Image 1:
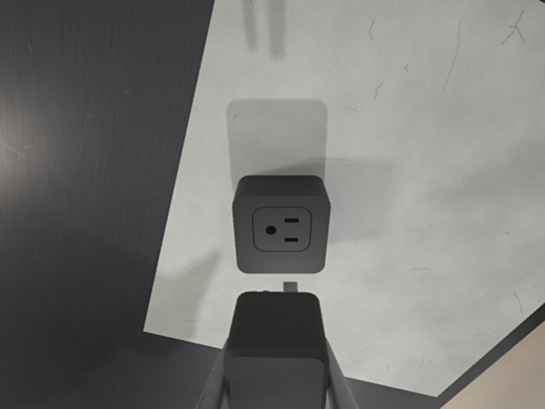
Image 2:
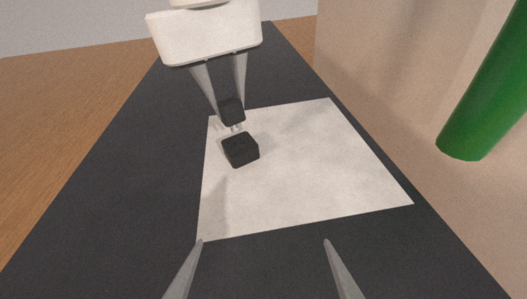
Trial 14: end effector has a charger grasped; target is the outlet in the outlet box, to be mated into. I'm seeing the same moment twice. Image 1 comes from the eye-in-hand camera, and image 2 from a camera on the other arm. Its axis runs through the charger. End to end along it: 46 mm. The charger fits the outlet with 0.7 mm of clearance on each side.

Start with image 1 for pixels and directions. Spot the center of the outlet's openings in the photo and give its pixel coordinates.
(281, 230)
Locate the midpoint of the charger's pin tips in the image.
(278, 293)
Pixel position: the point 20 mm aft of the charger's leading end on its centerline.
(277, 326)
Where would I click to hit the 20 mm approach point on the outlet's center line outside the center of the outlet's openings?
(282, 253)
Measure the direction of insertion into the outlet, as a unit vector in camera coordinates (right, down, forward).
[0.00, -0.49, 0.87]
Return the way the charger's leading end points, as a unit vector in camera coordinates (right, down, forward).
[0.02, -0.36, 0.93]
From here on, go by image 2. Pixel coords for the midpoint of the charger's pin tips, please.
(236, 130)
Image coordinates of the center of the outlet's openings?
(238, 141)
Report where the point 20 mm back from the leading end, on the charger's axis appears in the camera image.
(233, 118)
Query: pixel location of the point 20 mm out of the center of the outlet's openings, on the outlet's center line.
(236, 132)
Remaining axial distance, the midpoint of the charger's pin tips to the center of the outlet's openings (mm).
34 mm
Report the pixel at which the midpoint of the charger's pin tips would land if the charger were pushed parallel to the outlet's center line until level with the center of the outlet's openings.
(240, 146)
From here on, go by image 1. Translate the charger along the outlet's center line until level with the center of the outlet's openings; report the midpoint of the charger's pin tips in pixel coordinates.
(278, 248)
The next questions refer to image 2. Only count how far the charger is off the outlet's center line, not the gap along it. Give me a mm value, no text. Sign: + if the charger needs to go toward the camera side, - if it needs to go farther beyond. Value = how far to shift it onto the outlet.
-12
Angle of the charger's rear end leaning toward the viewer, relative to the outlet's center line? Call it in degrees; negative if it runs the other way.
-7
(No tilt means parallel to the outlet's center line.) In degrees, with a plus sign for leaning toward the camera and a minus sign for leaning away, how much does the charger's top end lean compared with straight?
-7°
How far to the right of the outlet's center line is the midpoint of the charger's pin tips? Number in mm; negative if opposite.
1
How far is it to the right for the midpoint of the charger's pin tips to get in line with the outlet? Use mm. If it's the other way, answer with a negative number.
-1
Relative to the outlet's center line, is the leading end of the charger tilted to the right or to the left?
right
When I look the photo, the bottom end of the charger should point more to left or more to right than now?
left
